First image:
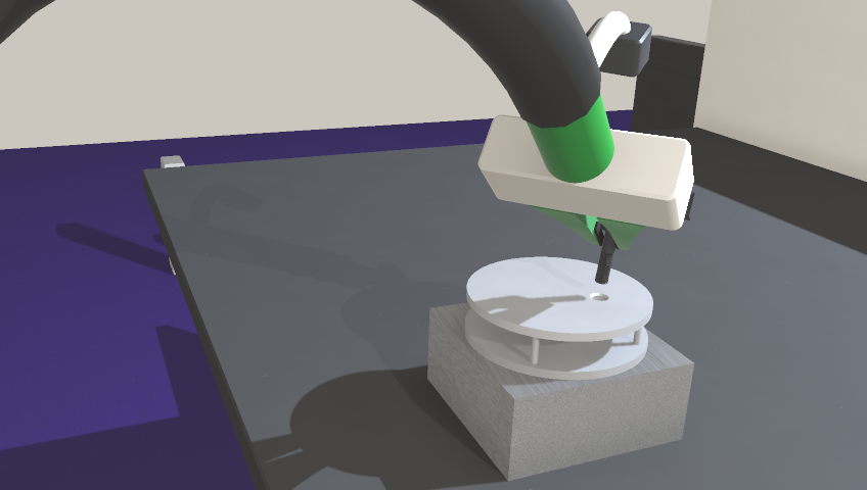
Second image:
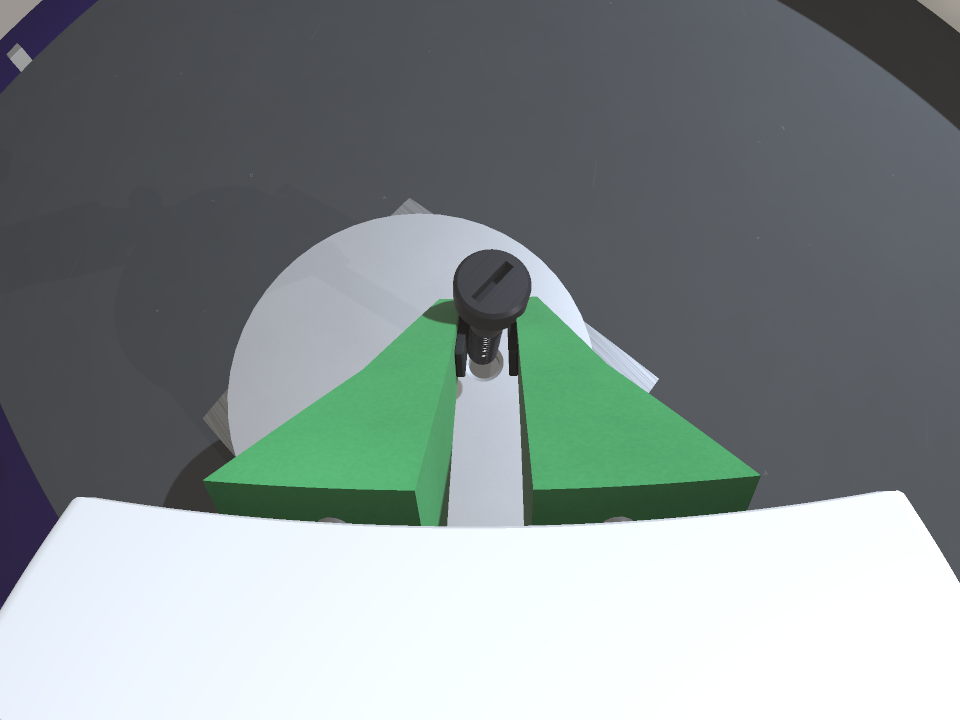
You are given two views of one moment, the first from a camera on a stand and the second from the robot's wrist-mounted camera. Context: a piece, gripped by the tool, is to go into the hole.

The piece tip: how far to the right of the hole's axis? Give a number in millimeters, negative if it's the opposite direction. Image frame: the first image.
0.0
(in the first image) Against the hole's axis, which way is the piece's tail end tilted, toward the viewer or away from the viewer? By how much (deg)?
1 deg toward
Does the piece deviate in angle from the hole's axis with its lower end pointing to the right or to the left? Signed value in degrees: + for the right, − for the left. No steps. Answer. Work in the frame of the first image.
-5
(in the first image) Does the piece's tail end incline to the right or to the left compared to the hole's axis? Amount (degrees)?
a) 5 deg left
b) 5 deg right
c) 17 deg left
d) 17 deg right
b
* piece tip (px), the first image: [601, 281]
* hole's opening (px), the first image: [599, 296]
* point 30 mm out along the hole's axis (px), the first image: [603, 259]
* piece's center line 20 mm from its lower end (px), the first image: [606, 257]
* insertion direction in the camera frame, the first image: [-0.03, 0.93, 0.36]
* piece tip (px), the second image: [482, 351]
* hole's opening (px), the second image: [483, 362]
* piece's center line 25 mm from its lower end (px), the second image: [486, 322]
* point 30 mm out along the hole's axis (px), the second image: [479, 332]
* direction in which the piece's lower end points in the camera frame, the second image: [-0.03, 0.31, 0.95]
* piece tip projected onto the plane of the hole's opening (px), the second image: [483, 362]
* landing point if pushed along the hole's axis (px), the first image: [599, 296]
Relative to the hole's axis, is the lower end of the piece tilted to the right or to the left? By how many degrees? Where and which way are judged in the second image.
5 deg left
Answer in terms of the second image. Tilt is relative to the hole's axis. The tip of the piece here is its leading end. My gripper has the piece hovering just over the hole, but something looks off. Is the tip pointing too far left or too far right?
Too far left.
